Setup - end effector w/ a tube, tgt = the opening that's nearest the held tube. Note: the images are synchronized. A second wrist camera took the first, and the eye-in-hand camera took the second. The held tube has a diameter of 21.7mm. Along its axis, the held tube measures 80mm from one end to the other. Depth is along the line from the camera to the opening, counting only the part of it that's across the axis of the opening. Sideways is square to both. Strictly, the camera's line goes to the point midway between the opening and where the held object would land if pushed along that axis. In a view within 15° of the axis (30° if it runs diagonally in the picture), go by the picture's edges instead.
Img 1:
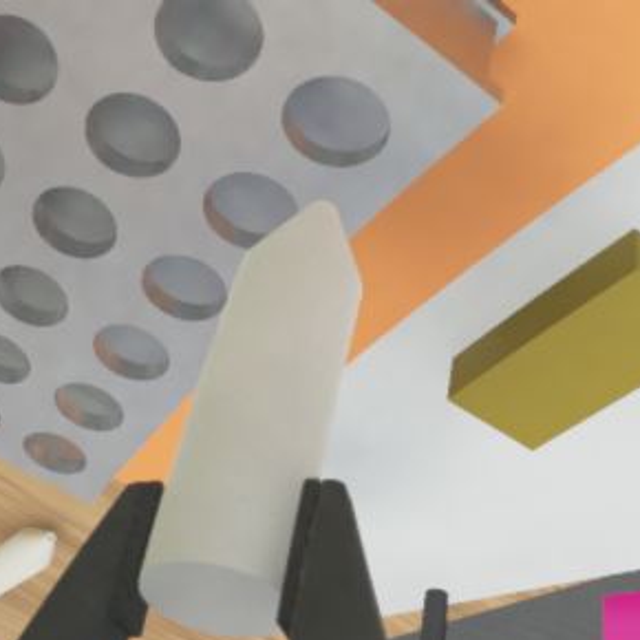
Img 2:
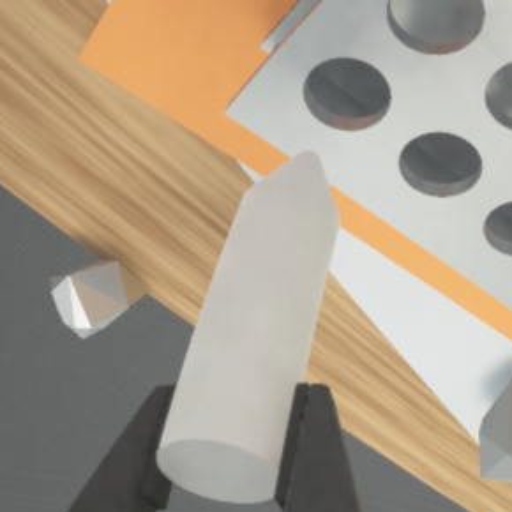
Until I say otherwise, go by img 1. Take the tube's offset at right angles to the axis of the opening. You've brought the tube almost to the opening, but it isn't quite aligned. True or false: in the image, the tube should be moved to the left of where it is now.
True
